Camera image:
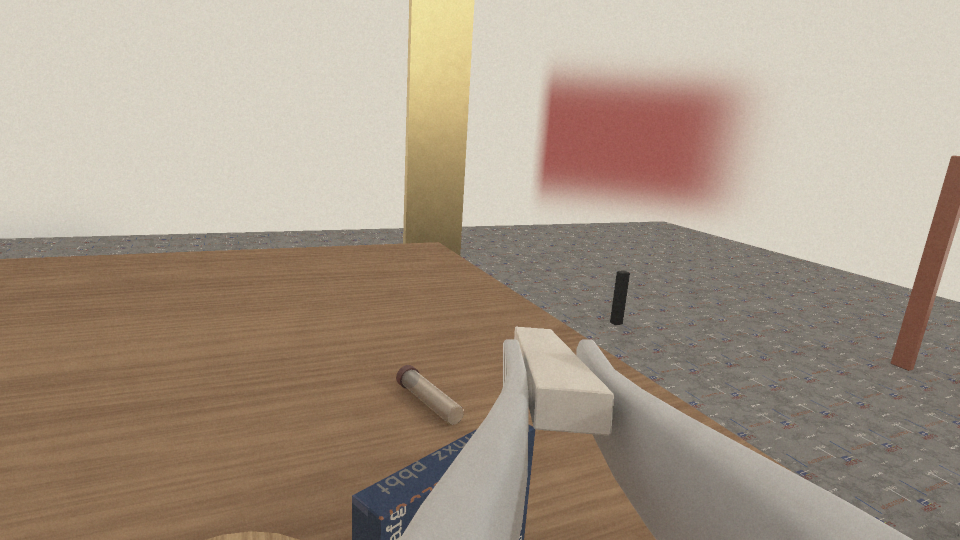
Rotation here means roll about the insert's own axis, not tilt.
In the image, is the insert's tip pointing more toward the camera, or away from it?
Away
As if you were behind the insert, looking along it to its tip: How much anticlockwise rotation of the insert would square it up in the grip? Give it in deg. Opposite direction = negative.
4
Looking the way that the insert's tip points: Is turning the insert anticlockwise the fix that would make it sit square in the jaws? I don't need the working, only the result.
Yes
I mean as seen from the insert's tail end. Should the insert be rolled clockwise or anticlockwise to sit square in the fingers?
Anticlockwise
